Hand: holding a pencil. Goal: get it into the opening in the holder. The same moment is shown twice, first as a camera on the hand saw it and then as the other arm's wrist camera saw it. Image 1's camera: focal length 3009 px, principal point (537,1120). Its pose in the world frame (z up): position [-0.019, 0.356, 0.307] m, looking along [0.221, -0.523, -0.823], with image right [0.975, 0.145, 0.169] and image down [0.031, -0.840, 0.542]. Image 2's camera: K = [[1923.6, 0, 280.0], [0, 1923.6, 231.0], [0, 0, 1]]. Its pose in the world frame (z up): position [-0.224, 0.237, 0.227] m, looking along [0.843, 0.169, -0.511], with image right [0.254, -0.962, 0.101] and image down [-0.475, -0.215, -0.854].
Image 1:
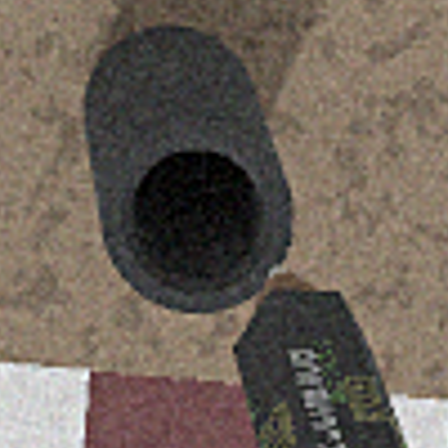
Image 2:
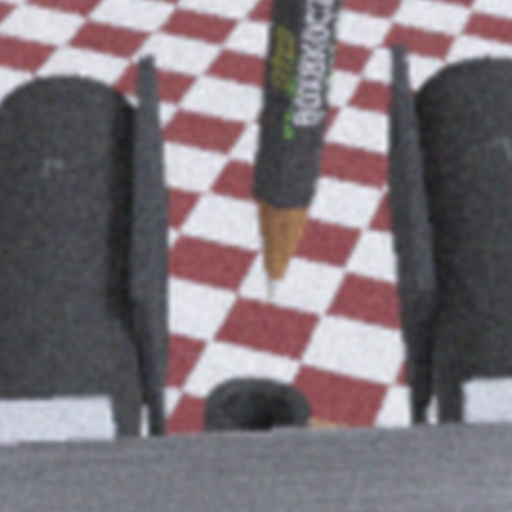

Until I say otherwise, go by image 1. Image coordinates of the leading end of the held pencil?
(278,272)
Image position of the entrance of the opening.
(197,218)
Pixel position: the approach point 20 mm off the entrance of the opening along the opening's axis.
(217,294)
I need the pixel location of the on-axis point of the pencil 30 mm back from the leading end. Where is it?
(319,403)
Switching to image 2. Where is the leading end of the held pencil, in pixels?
(271,301)
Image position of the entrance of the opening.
(257,406)
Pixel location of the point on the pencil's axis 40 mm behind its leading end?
(300,59)
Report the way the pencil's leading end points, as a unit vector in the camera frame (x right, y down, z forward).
[-0.10, 0.85, 0.51]
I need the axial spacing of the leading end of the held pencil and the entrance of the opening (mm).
16 mm
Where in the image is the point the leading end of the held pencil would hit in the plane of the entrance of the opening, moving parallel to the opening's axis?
(261,386)
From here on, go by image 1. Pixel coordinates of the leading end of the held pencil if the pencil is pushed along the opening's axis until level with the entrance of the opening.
(259,214)
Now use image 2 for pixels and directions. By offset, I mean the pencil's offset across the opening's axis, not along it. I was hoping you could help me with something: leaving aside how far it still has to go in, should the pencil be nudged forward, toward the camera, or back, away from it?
forward
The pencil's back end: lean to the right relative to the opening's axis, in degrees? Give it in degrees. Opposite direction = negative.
0.0
